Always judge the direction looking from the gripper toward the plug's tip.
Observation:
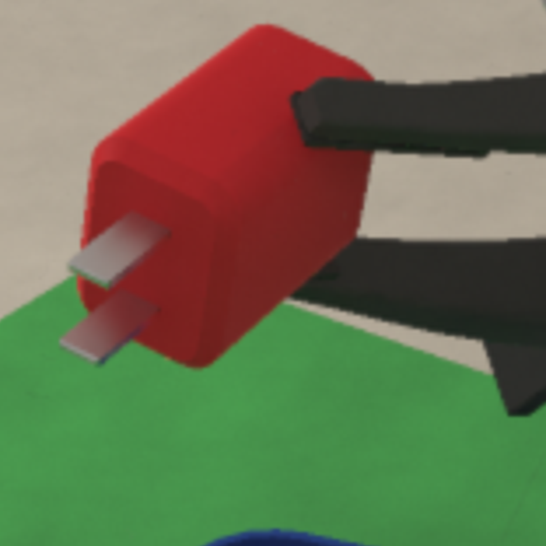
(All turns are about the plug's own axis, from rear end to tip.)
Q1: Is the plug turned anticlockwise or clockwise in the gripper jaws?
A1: Clockwise
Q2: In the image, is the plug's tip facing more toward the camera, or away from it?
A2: Toward
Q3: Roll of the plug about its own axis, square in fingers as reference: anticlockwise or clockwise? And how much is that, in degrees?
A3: 31.7° clockwise
